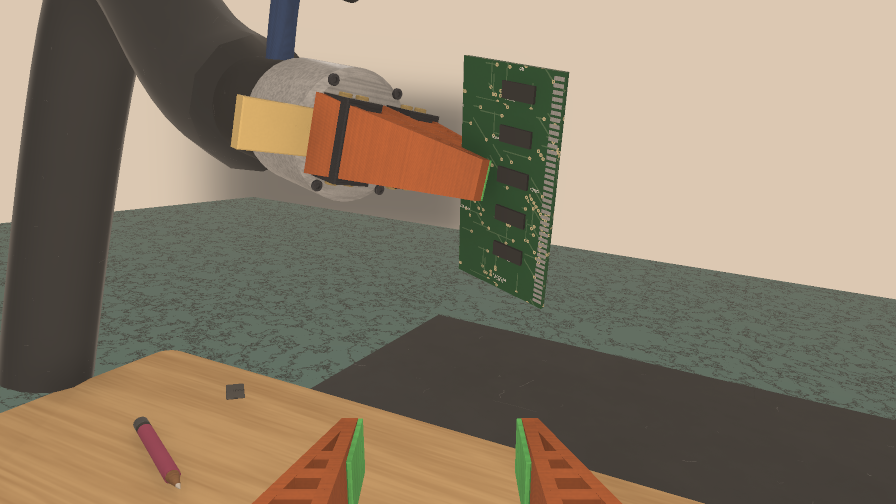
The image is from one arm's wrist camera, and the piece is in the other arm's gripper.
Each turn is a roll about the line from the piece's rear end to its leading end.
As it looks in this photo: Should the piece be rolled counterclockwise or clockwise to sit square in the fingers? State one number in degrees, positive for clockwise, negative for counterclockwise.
18
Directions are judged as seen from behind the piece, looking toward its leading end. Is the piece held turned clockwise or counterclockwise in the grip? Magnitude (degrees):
18 degrees clockwise
